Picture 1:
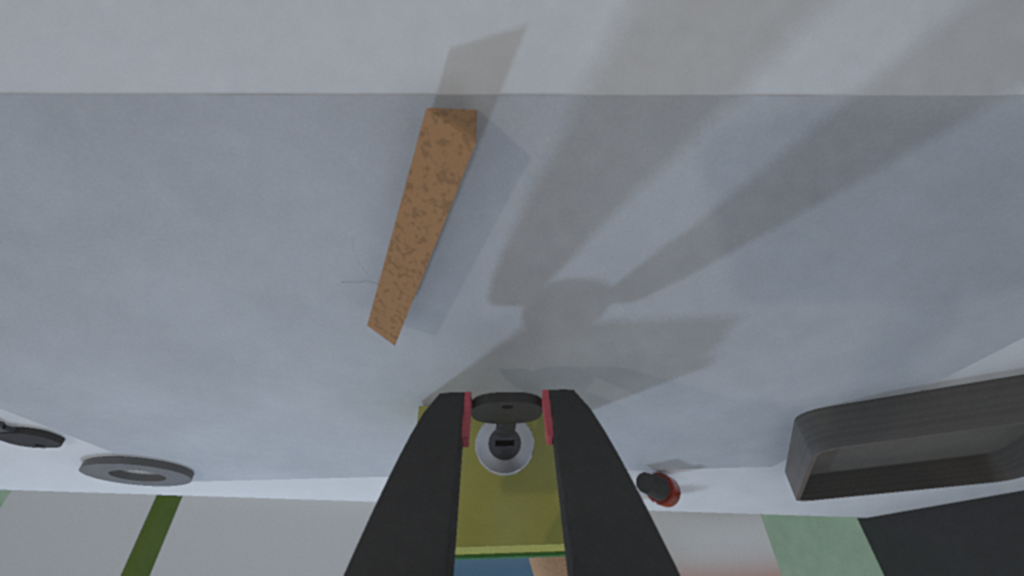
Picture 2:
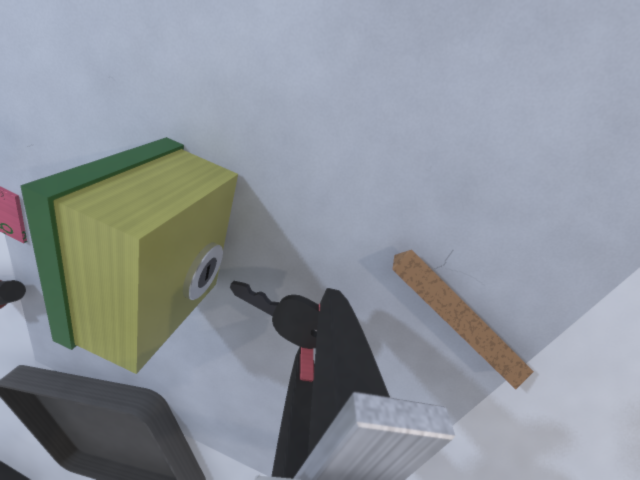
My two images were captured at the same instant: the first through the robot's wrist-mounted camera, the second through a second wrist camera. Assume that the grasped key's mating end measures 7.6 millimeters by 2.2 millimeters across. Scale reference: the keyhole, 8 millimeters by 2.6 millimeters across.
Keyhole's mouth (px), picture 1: (504, 443)
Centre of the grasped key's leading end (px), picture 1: (504, 434)
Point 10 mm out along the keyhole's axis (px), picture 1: (504, 435)
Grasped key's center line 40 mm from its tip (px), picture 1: (507, 400)
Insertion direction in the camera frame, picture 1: [0.00, 0.61, 0.80]
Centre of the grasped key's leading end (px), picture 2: (231, 284)
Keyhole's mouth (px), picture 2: (207, 272)
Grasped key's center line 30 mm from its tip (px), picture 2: (296, 319)
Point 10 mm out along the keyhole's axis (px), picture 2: (229, 282)
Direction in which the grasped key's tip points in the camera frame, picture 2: [-0.88, -0.46, 0.08]
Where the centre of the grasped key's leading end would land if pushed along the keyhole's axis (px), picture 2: (207, 272)
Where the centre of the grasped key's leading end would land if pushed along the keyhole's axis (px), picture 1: (504, 443)
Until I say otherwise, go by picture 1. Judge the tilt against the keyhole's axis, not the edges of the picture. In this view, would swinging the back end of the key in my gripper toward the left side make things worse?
No
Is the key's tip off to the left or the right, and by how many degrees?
The left, 2°
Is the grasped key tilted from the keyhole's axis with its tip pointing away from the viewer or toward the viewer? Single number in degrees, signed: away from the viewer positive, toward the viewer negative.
4
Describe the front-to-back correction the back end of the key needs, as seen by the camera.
Leaning away from the camera
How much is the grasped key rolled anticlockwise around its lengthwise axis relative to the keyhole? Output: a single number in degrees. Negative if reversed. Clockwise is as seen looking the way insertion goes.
0
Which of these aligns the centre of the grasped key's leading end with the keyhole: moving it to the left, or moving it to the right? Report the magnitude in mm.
0 mm
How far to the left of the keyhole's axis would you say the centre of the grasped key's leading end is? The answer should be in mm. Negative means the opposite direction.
0
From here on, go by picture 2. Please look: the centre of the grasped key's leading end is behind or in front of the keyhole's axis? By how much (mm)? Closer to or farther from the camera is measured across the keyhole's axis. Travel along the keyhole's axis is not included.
0 mm
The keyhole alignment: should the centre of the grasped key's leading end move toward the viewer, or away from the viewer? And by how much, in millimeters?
0 mm
